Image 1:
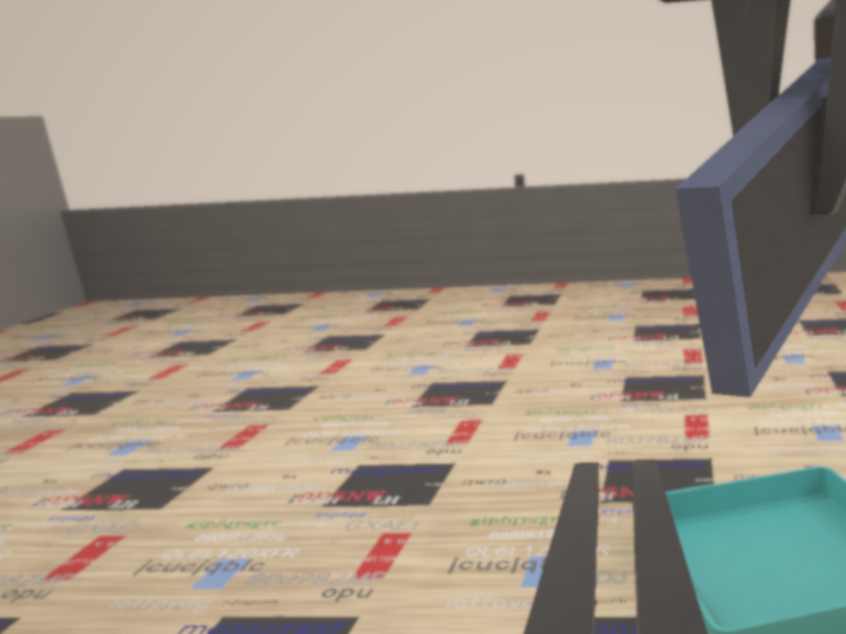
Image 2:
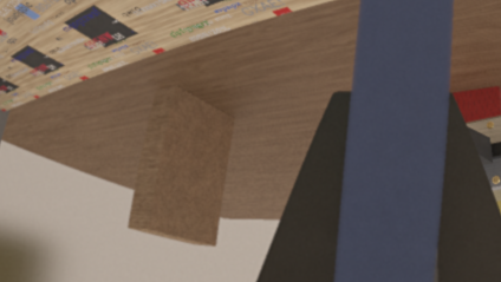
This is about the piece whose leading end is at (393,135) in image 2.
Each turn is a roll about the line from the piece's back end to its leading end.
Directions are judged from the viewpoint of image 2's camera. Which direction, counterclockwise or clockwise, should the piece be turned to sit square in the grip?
Counterclockwise
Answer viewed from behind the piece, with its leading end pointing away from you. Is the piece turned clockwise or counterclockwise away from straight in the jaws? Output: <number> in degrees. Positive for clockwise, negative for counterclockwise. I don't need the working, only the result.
4
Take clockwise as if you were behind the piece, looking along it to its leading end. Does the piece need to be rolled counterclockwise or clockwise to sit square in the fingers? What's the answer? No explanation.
Counterclockwise
